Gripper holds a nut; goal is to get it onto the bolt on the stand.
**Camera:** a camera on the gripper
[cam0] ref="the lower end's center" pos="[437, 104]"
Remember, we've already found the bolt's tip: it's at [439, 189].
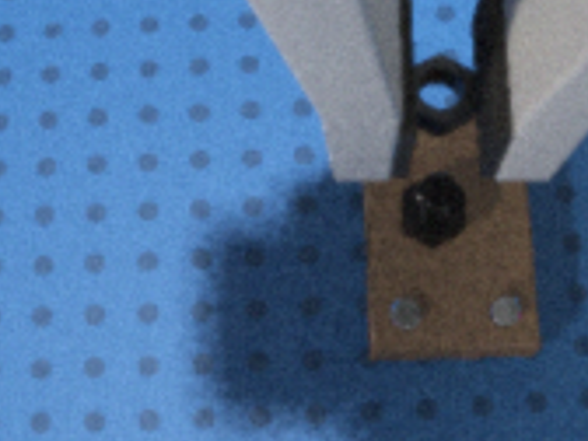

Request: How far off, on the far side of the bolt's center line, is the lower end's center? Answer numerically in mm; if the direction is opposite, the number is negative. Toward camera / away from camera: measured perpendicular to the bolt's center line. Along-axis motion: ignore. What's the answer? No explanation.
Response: 7.7
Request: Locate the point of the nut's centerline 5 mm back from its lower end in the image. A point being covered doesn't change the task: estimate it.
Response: [440, 87]
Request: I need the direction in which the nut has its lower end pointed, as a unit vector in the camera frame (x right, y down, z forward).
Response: [0.00, 0.38, 0.92]
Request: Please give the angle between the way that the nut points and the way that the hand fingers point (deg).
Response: 4
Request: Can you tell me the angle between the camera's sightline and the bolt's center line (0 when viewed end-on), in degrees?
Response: 22
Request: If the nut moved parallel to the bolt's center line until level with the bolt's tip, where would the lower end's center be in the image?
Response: [429, 137]
